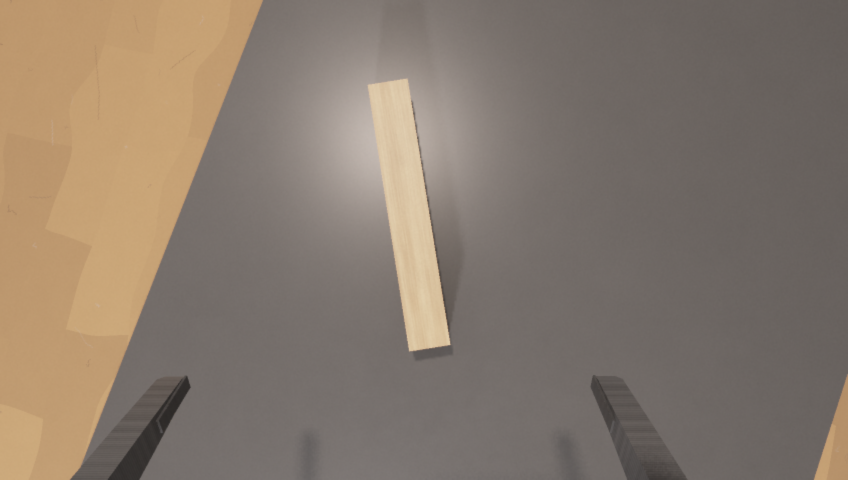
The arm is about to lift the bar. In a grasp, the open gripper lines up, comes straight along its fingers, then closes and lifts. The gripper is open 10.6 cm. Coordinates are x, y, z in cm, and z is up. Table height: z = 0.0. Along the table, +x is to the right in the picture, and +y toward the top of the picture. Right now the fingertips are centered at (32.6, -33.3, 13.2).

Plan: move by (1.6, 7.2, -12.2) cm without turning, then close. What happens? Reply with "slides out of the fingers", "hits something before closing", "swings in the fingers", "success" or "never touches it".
success

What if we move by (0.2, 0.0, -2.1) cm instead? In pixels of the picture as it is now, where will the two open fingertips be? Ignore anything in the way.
(228, 364) and (572, 363)

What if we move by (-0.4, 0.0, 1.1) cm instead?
(148, 392) and (588, 392)

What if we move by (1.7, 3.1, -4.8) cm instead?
(303, 263) and (592, 262)

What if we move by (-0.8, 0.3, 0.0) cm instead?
(160, 368) and (560, 368)

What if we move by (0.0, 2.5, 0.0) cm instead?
(191, 286) and (589, 285)

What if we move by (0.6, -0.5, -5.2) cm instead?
(273, 359) and (558, 359)

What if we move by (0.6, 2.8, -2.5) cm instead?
(250, 273) and (582, 272)
